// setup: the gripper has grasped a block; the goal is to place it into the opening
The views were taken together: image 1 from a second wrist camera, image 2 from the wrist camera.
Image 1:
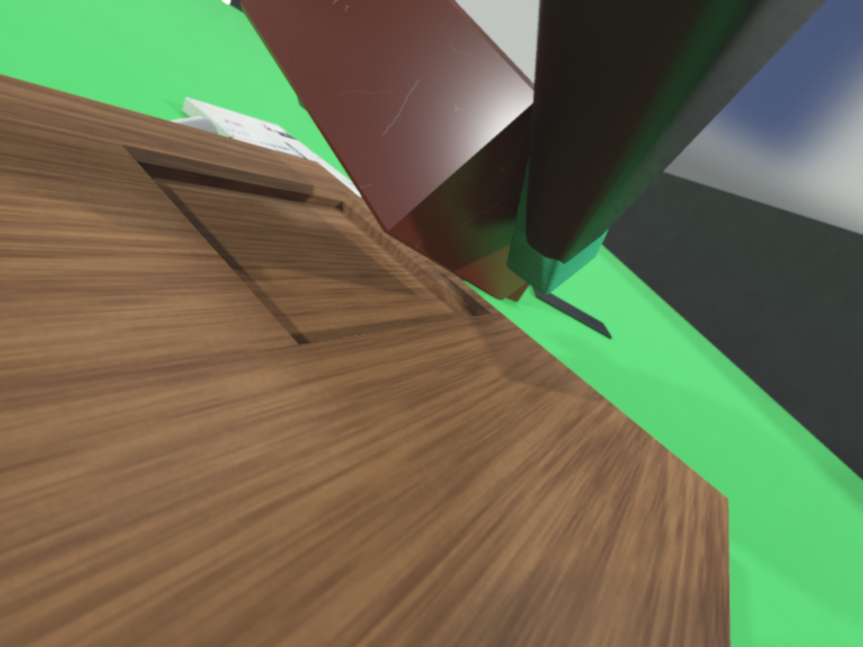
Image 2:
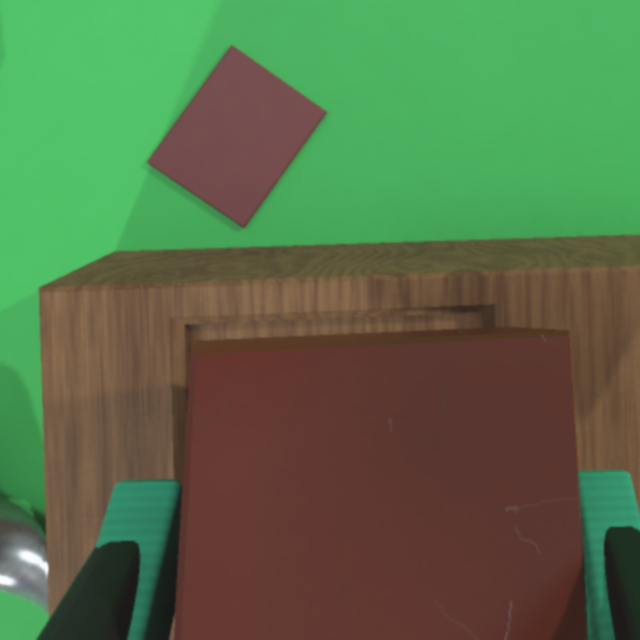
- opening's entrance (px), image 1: (331, 240)
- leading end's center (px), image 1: (390, 178)
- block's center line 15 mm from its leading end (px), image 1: (459, 114)
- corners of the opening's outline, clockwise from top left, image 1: (136, 151), (345, 195), (482, 309), (302, 334)
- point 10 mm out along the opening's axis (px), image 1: (354, 190)
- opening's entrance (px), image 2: (339, 469)
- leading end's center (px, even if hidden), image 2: (360, 505)
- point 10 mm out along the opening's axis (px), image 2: (333, 506)
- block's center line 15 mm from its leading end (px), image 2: (388, 540)
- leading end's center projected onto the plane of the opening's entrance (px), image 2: (364, 451)
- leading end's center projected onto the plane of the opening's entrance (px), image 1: (354, 253)
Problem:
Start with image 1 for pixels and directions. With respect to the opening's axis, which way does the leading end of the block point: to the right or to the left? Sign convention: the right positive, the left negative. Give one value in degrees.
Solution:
-21
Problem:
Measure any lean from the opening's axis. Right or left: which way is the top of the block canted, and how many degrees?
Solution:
Right, 21 degrees
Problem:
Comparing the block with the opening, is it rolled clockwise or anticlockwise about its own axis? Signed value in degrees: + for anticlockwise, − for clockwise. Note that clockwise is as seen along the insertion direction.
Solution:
-3
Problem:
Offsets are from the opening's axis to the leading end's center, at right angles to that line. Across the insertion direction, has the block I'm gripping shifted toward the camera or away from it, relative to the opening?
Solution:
It has shifted toward the camera.
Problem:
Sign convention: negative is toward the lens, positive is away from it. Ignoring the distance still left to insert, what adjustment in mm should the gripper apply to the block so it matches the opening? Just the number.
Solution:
0.7
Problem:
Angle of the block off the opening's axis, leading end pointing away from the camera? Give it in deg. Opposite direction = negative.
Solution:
-1
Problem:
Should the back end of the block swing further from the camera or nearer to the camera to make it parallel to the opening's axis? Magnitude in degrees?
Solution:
1 deg nearer
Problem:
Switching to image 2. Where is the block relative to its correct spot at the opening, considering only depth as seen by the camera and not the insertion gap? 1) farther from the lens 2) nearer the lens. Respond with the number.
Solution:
2
